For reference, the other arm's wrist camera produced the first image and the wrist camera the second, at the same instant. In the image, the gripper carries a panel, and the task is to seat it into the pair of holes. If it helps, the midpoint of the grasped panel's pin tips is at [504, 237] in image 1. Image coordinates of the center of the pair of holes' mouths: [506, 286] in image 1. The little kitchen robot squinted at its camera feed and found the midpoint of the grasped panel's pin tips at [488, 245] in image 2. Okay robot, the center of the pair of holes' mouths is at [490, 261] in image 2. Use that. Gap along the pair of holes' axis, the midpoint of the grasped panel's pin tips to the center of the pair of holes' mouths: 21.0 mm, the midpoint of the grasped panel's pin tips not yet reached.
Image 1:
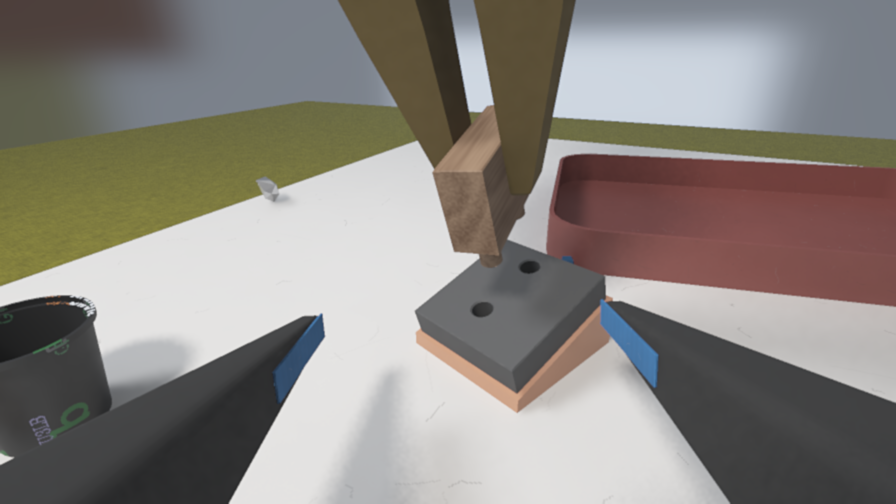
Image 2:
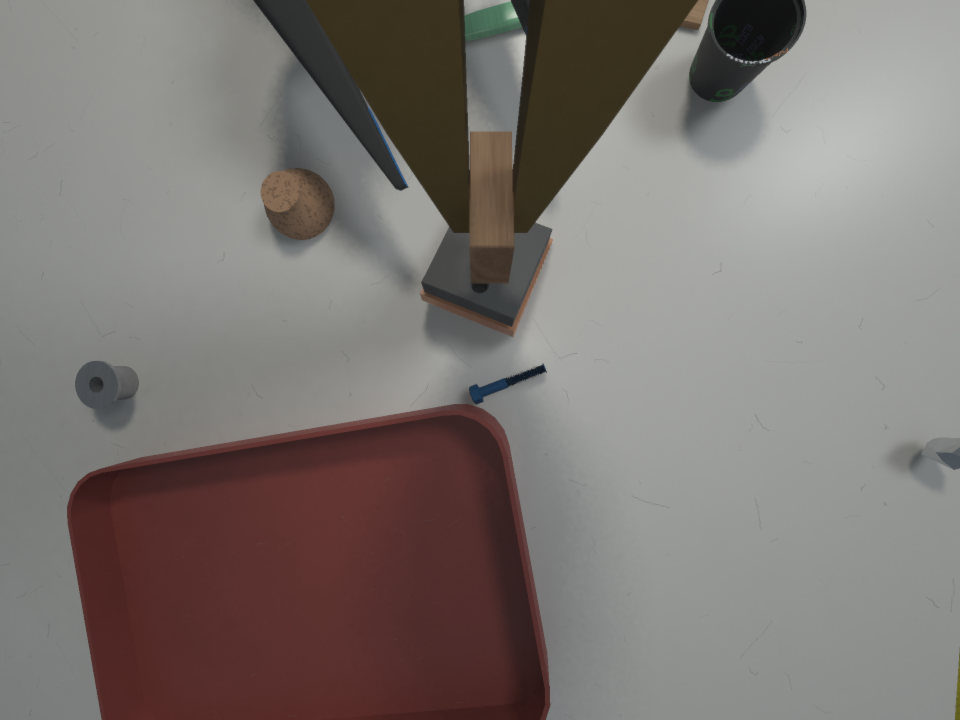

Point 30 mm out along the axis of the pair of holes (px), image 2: [492, 227]

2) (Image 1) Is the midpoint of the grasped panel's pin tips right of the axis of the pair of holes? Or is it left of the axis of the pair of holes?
Right

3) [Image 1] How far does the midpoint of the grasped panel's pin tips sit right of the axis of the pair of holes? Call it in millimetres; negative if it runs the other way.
3
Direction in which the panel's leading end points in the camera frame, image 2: [0.00, 0.25, 0.97]
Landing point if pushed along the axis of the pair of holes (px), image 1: [512, 281]
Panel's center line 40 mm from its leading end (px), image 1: [484, 133]

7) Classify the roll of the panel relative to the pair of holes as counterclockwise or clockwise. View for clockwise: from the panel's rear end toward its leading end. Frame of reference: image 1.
Counterclockwise

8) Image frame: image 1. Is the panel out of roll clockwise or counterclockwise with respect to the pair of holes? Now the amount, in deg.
Counterclockwise, 23.0 degrees
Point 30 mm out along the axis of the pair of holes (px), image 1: [493, 221]

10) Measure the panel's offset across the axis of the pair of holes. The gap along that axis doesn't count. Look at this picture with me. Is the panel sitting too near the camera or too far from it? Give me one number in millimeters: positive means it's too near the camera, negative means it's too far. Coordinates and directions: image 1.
-2 mm

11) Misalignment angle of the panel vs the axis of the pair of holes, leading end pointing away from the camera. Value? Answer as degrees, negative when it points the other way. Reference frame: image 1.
-0.3
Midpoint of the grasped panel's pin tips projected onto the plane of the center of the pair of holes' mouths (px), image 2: [488, 267]
